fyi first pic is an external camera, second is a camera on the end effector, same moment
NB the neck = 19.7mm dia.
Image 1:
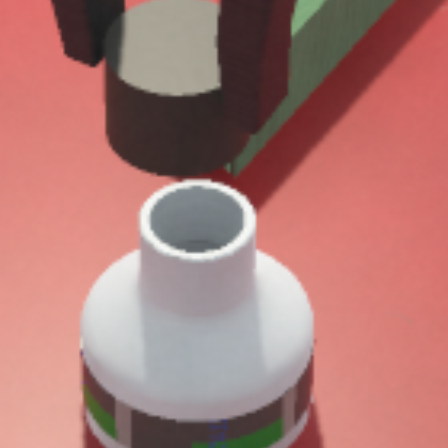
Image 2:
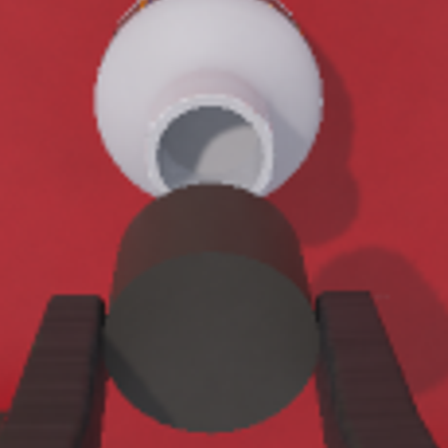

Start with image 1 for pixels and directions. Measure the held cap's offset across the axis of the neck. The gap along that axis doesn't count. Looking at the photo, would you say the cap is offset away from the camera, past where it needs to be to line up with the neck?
No
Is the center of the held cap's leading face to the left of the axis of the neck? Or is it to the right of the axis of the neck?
left
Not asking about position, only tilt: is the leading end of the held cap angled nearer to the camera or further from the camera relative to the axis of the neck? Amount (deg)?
0°
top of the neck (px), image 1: [197, 219]
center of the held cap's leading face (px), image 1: [178, 128]
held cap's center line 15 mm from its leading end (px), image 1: [178, 59]
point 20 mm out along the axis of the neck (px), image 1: [197, 131]
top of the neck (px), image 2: [210, 157]
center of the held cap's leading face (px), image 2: [209, 268]
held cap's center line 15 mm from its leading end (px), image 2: [210, 334]
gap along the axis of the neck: 24.5 mm
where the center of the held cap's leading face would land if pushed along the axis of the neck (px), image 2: [208, 189]
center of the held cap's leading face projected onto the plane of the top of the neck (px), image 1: [178, 236]
